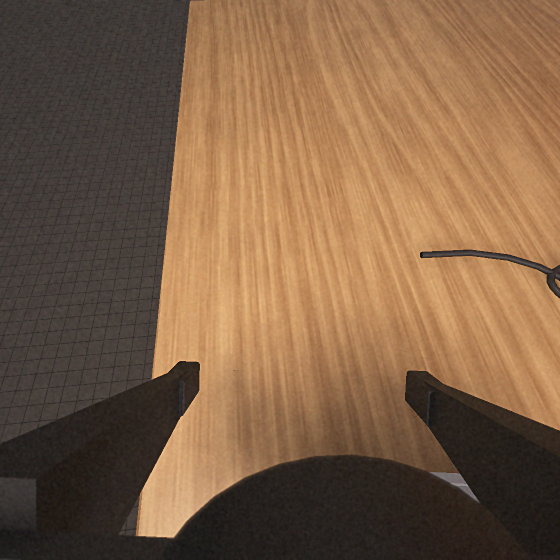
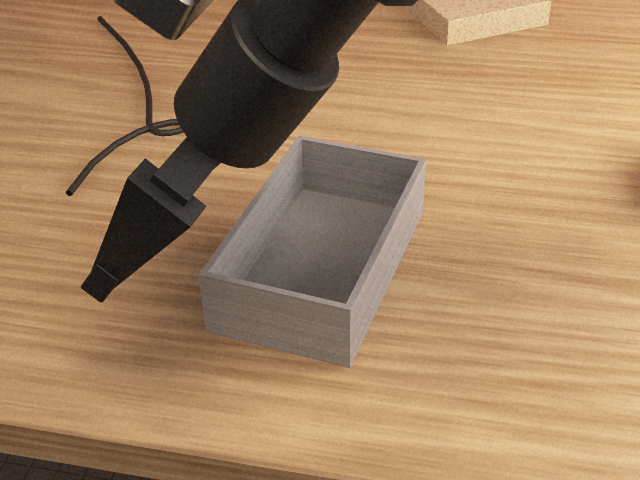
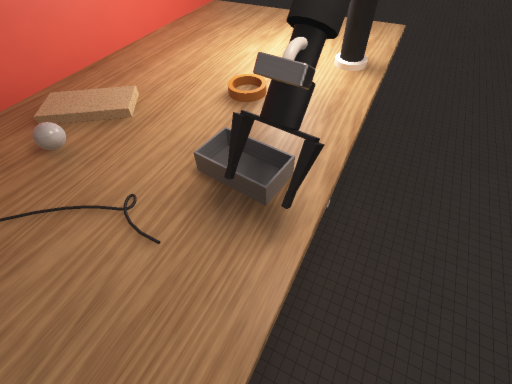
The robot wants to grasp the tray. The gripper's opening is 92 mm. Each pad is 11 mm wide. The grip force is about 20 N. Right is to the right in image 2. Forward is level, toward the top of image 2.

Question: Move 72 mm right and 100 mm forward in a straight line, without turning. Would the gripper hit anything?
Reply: No
